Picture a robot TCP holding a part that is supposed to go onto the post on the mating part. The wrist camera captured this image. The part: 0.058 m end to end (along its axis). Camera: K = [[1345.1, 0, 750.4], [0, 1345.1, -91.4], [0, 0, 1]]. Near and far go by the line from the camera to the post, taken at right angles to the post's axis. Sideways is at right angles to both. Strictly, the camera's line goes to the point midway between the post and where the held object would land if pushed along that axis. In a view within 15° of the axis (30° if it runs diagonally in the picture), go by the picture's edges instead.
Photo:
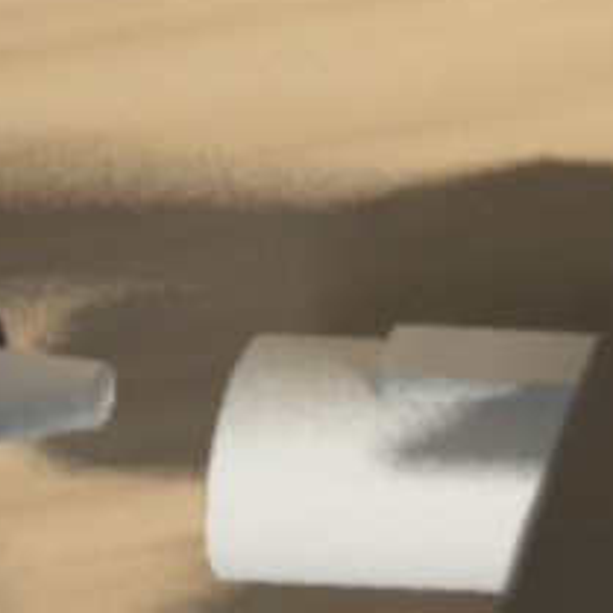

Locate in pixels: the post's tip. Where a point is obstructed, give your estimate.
(102, 394)
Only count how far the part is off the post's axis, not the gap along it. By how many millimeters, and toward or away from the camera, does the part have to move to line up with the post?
10 mm toward the camera.
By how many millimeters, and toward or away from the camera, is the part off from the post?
10 mm away from the camera.
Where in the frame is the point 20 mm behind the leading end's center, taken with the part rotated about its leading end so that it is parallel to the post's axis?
(492, 449)
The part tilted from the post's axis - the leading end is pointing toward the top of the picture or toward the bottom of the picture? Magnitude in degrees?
Up, 3°
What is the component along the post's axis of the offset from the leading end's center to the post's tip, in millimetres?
8 mm
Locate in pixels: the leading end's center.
(243, 452)
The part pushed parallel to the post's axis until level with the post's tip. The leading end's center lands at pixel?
(142, 454)
